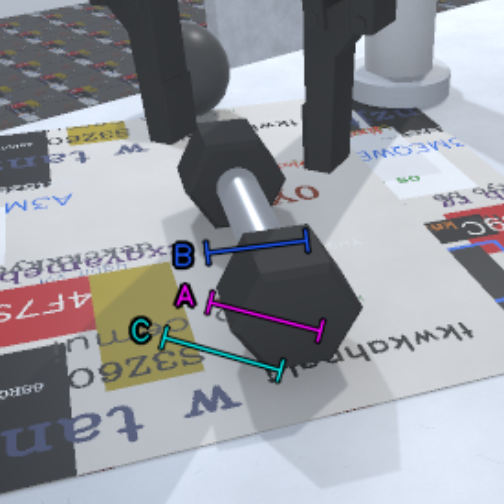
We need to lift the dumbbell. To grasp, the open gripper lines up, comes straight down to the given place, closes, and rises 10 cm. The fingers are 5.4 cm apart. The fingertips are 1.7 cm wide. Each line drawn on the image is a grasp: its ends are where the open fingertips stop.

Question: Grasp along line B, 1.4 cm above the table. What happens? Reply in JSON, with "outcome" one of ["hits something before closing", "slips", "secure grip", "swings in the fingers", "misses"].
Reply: {"outcome": "secure grip"}
